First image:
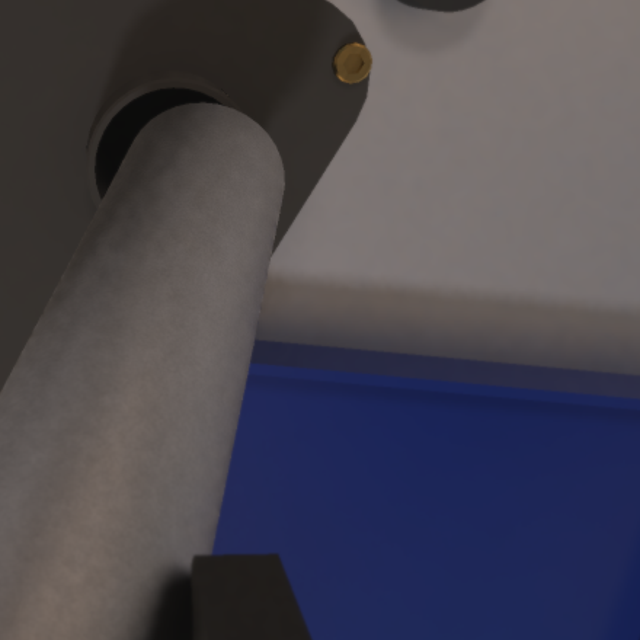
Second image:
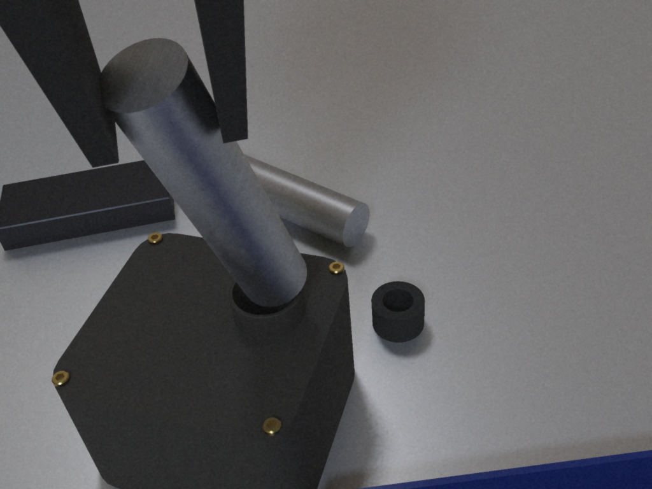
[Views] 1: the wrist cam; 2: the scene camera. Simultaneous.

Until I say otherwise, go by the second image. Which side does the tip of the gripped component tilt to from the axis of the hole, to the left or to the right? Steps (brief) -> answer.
Tip at (274, 276)
50 mm back along its center line: (218, 191)
If it were straight, that would be at (253, 152)
The difference has a component of 41.0 px to the left
At about 3.6 px/mm, that's 41.0 / 3.6 = 11.4 mm
Its rear end leans asin(11.4 / 50) = 13° that way, so its tip points to the right
So: right
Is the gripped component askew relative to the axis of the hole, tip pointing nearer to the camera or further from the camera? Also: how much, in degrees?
further, 14 degrees
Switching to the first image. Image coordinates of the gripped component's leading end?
(203, 181)
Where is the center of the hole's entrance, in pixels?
(172, 168)
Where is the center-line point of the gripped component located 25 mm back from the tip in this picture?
(172, 268)
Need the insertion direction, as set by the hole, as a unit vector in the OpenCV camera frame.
[-0.01, -0.38, 0.92]
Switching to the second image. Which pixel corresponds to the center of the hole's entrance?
(265, 289)
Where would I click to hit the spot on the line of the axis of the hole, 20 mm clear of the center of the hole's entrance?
(257, 246)
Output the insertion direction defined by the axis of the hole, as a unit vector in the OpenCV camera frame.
[0.07, 0.73, 0.68]
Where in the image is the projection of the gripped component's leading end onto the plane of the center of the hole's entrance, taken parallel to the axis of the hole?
(276, 288)
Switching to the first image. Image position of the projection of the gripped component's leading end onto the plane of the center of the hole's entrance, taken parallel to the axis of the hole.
(199, 172)
